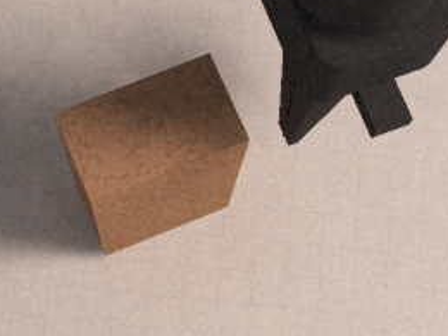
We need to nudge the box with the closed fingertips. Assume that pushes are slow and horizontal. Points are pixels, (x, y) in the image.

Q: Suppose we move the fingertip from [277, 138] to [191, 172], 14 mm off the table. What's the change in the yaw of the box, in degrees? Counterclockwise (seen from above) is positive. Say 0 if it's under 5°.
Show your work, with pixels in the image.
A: In the image, it goes mostly left.
The center of mass is at [151, 165]. Projected to the push's height, it's at [151, 188].
The push's line passes through the center of mass.
Pushing left, through the center of mass, slides it with almost no turn.
Answer: 0
